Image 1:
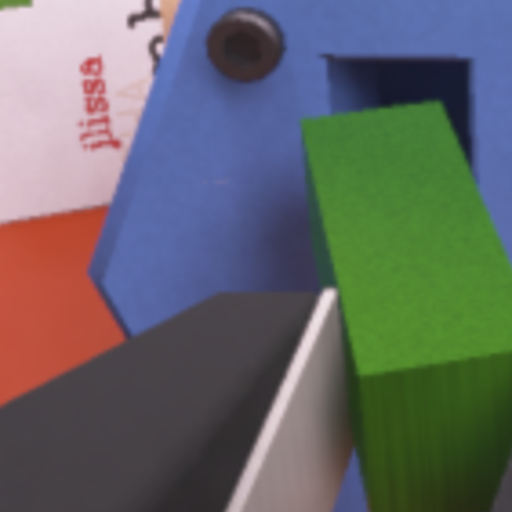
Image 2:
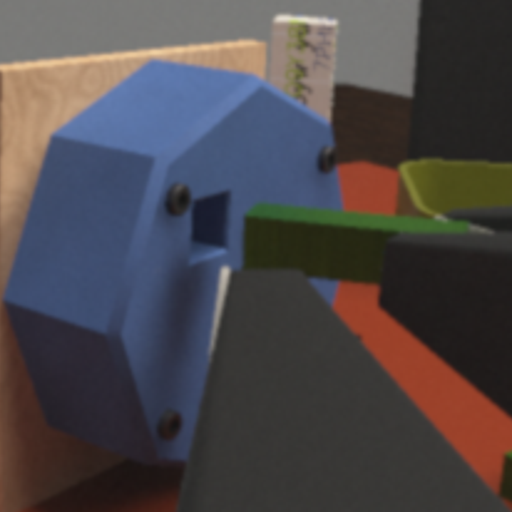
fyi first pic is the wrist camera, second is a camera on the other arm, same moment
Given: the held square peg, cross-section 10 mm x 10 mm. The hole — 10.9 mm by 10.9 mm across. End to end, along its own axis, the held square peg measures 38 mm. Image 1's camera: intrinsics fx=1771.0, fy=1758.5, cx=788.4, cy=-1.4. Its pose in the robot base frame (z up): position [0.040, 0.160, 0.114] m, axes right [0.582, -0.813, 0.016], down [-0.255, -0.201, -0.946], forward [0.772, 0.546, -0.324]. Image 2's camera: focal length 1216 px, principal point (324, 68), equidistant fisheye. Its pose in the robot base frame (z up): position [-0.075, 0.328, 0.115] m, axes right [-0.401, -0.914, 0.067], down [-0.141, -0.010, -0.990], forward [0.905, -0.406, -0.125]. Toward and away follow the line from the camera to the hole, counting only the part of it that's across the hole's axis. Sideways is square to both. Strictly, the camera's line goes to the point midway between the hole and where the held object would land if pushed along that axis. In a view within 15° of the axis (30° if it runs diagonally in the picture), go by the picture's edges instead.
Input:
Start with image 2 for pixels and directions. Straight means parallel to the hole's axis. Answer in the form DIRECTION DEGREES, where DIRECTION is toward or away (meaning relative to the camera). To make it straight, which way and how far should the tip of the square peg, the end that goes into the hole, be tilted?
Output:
away 18

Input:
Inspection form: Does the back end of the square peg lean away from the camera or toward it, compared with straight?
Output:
The back end leans 18° away from the camera.

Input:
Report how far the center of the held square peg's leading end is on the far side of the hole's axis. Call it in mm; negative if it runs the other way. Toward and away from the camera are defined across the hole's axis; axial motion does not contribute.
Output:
0.0

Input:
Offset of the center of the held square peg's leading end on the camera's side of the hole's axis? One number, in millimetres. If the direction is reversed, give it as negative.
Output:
0.0

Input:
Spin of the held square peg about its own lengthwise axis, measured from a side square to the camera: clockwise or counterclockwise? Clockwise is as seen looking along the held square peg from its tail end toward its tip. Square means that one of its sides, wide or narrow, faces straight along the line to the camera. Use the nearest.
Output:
Counterclockwise
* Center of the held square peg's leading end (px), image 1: (375, 172)
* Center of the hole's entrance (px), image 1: (399, 127)
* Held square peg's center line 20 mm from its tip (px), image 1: (413, 293)
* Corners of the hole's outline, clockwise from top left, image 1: (324, 61), (466, 63), (472, 191), (333, 189)
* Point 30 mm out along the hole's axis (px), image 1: (299, 316)
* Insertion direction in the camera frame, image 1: [0.00, -0.32, 0.95]
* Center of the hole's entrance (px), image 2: (210, 226)
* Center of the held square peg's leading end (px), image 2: (249, 235)
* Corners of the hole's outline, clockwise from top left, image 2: (194, 202), (229, 192), (226, 249), (191, 261)
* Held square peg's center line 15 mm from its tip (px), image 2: (333, 244)
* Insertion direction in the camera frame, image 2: [-0.86, -0.12, 0.50]
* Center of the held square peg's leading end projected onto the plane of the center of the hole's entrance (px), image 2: (210, 226)
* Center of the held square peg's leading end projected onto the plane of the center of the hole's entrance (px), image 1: (399, 127)

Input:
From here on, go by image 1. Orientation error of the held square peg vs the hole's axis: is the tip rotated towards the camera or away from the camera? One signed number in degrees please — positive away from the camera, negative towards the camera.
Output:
10

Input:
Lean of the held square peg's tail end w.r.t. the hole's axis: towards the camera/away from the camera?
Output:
Towards
